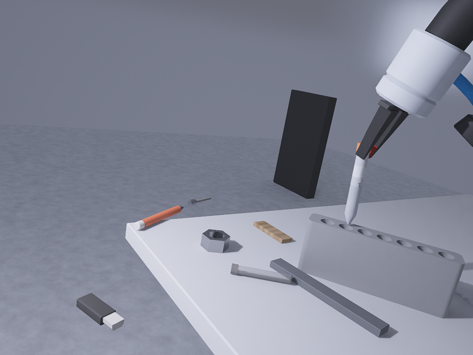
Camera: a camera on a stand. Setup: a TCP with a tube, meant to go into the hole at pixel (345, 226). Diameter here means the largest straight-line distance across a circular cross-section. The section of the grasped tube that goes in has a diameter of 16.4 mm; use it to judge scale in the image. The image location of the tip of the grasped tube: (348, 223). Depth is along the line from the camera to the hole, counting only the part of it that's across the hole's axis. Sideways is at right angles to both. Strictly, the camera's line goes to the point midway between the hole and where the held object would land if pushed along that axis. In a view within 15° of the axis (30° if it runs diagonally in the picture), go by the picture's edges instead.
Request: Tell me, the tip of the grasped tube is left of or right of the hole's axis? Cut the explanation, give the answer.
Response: Right

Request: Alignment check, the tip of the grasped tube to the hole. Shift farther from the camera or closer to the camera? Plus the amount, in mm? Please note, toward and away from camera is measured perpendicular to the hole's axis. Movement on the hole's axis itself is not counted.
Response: Hard to tell from this view: probably between 14.0 mm closer and 4.0 mm farther. A closer look or another angle would help.

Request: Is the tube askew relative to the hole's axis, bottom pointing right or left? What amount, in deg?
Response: Right, 3°

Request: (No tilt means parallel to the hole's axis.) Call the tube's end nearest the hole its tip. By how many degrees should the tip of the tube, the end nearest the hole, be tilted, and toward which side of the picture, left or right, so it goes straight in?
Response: 3° to the left

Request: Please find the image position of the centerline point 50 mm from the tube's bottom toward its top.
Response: (355, 190)

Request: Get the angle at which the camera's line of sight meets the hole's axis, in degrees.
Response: 71°

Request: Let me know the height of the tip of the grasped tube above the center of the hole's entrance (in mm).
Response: 2.5 mm

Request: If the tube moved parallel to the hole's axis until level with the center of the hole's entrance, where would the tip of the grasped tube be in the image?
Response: (347, 225)

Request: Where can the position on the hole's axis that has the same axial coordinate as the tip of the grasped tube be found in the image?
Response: (346, 225)
